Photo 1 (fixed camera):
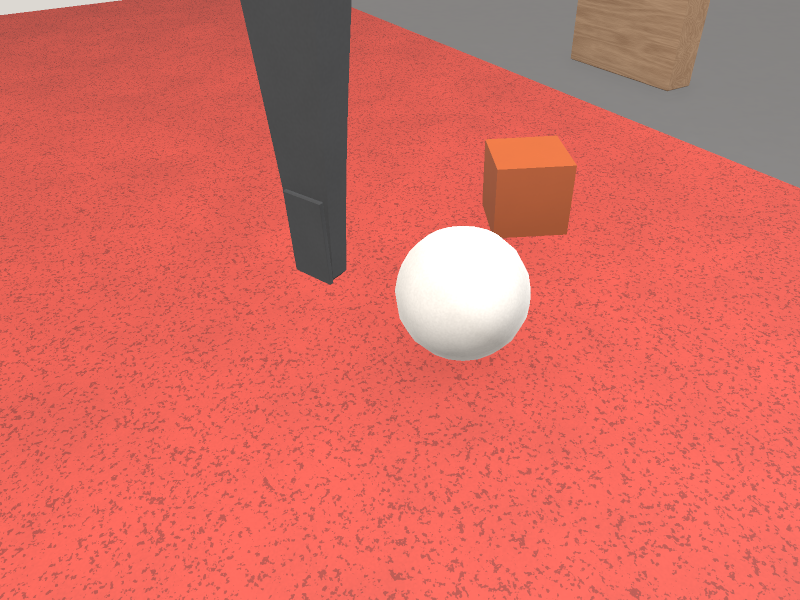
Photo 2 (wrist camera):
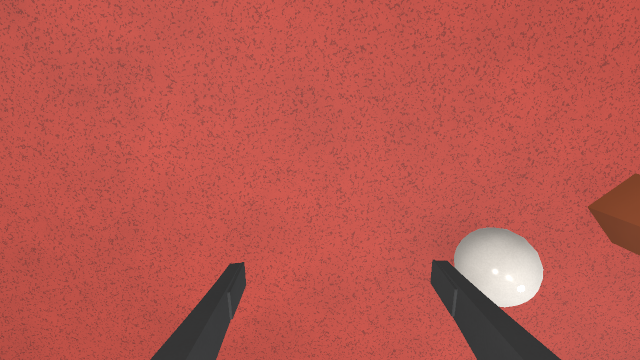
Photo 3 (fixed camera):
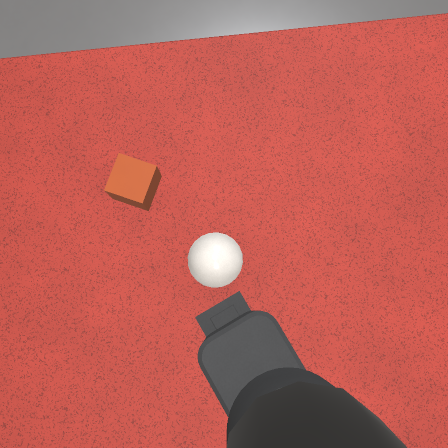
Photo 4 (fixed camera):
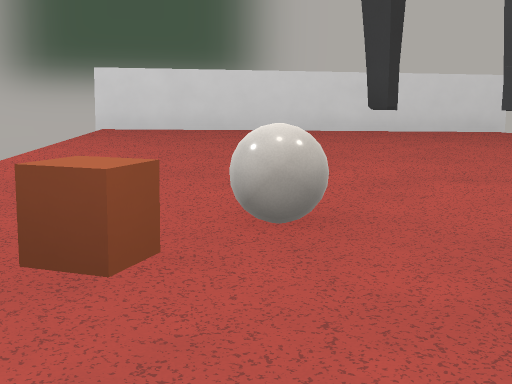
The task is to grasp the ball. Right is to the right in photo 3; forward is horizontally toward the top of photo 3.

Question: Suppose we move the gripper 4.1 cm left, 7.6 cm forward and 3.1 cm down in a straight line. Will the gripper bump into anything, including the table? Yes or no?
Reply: Yes
